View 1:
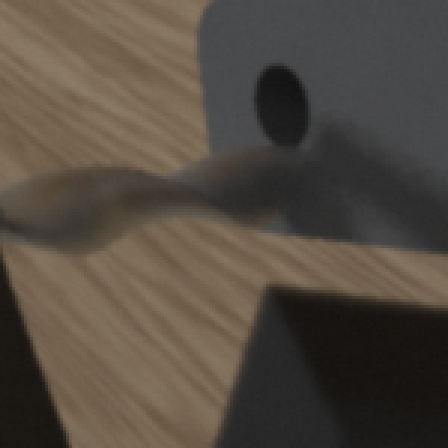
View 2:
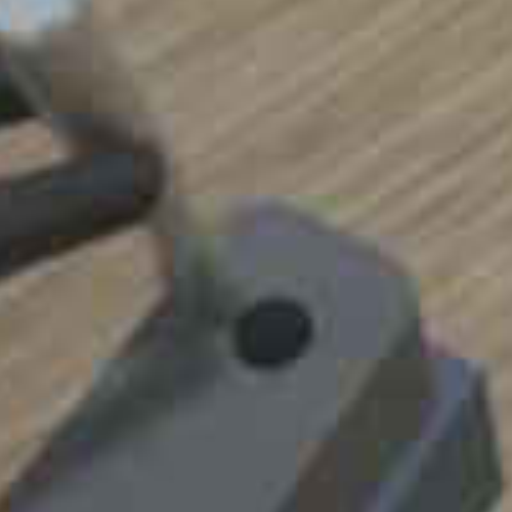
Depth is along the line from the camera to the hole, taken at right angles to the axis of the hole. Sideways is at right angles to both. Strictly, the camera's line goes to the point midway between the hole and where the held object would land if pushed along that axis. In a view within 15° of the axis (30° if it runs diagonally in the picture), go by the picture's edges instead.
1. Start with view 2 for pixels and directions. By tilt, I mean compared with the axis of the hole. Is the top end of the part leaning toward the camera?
Yes
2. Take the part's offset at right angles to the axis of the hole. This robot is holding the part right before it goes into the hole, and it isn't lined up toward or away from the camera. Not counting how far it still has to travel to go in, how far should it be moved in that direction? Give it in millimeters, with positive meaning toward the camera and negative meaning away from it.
+7.5 mm
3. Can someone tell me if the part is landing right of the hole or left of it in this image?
It's landing left of it.
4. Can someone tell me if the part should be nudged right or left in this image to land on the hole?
It should be nudged right.
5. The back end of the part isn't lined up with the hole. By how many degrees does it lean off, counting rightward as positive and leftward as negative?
-4°
